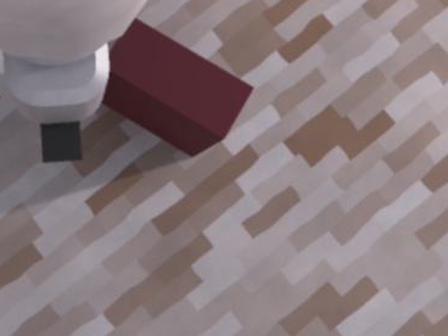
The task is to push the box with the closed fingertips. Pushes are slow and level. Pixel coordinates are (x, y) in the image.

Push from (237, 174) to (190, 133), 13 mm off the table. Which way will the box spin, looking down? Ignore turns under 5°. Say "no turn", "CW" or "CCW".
no turn
